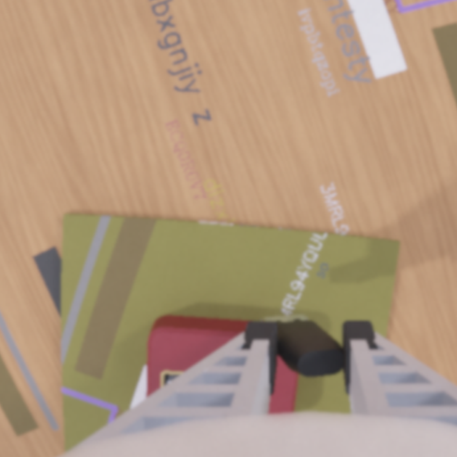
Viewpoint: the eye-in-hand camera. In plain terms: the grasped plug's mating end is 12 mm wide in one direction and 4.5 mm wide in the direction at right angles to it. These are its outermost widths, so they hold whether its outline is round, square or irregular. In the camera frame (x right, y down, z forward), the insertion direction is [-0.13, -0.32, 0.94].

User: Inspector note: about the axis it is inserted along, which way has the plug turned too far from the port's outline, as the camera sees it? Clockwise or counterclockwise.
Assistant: counterclockwise
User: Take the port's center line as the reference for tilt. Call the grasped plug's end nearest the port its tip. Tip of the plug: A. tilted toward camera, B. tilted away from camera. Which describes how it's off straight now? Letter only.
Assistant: B
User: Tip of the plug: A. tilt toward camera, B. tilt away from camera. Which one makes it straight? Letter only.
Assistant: A
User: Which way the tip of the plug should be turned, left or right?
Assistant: It should be turned to the right.
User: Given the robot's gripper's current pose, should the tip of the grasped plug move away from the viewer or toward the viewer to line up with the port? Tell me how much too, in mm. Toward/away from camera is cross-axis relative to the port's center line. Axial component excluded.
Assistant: 20.5 mm away
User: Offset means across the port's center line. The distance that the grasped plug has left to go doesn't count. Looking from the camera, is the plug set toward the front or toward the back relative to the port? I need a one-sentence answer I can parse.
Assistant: It is set toward the front.
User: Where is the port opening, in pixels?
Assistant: (183, 382)
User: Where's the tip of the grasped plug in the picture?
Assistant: (282, 323)
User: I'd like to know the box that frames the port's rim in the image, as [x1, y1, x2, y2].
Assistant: [163, 373, 204, 391]
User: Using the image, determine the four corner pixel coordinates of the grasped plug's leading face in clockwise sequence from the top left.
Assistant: (261, 317), (302, 313), (303, 329), (261, 333)
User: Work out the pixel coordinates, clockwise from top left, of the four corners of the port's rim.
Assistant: (163, 373), (204, 375), (203, 391), (163, 389)
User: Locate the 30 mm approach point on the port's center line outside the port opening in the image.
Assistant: (178, 425)
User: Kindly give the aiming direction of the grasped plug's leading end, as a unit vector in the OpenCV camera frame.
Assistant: [-0.28, -0.28, 0.92]
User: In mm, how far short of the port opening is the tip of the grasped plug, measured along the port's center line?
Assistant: 11.5 mm
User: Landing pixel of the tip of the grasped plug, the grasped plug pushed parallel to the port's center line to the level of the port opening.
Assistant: (278, 312)
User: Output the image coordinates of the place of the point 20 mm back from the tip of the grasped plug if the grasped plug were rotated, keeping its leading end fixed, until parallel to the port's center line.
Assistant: (290, 346)
